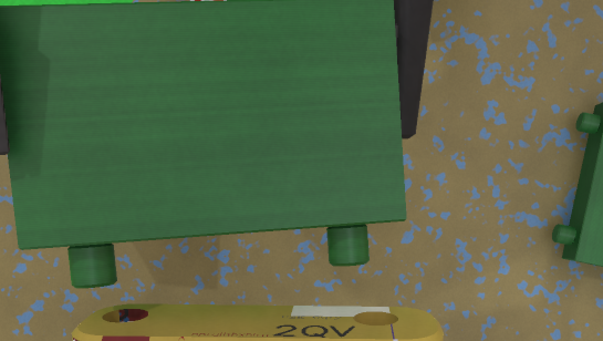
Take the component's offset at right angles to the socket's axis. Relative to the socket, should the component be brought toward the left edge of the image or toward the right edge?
It should be brought toward the right edge.

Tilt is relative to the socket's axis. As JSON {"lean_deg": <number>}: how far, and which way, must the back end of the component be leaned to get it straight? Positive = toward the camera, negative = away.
{"lean_deg": 9}

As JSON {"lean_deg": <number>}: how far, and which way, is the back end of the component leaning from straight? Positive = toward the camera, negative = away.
{"lean_deg": -9}

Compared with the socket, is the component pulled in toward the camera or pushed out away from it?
Pushed out

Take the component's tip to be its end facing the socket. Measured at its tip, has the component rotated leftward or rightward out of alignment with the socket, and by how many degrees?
Rightward, 3°

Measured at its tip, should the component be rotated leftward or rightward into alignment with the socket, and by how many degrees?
Leftward, 3°

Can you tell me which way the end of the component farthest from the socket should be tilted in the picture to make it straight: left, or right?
Right
